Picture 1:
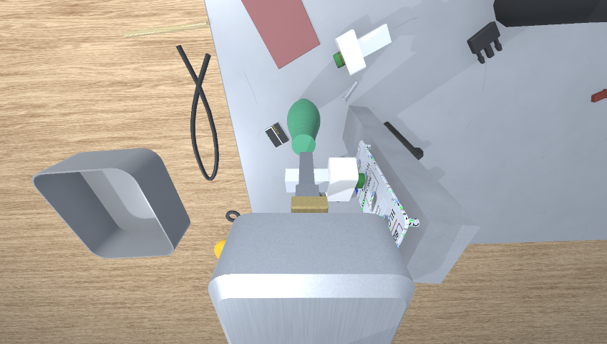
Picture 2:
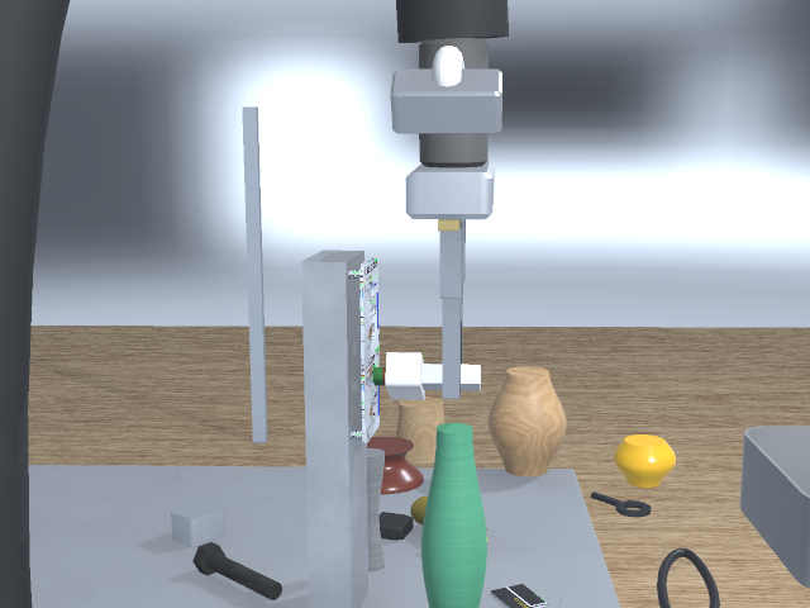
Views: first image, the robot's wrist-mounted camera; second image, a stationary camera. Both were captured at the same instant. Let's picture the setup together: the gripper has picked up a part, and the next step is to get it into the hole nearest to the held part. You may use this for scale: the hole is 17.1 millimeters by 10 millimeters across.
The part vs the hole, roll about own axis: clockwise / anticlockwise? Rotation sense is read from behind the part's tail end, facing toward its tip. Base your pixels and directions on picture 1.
clockwise

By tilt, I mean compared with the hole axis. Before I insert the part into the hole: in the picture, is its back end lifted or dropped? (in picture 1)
Dropped

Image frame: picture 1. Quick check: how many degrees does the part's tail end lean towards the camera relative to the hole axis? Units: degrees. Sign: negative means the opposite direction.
-3

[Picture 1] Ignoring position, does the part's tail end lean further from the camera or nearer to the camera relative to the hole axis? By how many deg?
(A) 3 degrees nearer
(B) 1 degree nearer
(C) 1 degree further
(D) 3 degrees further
D

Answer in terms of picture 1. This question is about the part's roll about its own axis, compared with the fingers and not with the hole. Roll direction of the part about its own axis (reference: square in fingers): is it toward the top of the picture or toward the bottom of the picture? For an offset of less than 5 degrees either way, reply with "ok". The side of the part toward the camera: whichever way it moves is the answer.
down

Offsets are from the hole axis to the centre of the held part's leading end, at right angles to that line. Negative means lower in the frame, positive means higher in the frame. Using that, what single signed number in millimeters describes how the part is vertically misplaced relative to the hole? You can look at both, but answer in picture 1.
+1.4 mm

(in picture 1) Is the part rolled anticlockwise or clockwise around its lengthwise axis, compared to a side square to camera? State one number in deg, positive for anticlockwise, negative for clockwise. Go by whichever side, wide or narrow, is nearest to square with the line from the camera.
29

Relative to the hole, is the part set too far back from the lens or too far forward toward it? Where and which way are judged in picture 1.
Too far back from the lens, 2.1 mm.
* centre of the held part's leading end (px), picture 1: x=362, y=180
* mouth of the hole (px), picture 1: x=364, y=182
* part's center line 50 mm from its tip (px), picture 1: x=303, y=180
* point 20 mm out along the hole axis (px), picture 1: x=341, y=180
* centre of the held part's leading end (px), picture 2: x=374, y=376
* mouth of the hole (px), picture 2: x=372, y=372
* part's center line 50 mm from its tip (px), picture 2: x=455, y=377
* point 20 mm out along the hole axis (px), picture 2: x=404, y=373
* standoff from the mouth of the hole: 1.2 mm
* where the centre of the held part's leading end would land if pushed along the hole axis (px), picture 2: x=372, y=376
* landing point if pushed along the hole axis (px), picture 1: x=364, y=180

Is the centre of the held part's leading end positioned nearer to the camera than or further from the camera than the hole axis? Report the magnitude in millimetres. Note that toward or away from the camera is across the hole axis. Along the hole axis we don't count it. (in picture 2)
further, 0.6 mm
